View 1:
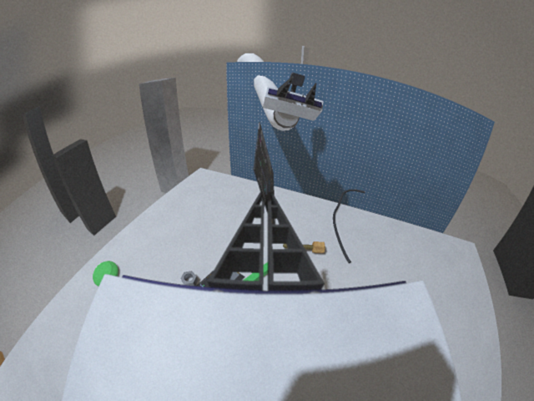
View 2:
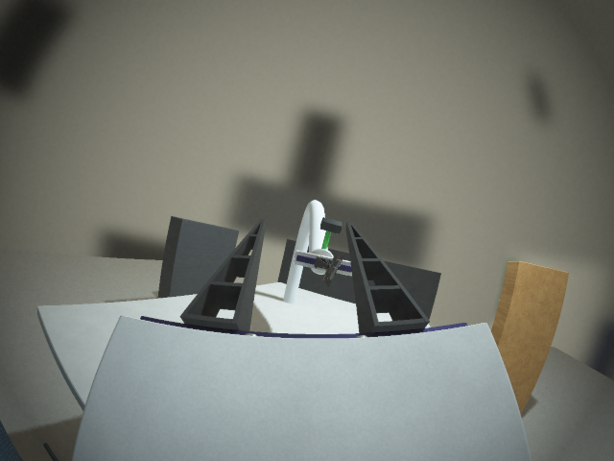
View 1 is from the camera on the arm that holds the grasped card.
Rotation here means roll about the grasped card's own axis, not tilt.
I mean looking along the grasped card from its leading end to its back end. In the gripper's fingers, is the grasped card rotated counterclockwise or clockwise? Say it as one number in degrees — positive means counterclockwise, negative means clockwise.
-15
